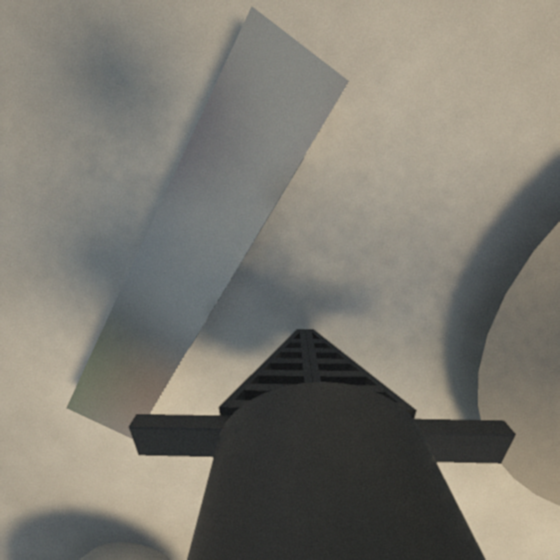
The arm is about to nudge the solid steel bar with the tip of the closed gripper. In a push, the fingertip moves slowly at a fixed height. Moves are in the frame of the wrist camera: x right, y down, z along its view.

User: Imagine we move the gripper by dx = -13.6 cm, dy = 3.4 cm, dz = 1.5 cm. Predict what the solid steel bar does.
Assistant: It slides, and turns clockwise by about 20° (seen from above).

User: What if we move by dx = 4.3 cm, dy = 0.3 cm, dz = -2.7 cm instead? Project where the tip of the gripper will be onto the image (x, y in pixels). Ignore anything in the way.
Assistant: [400, 354]
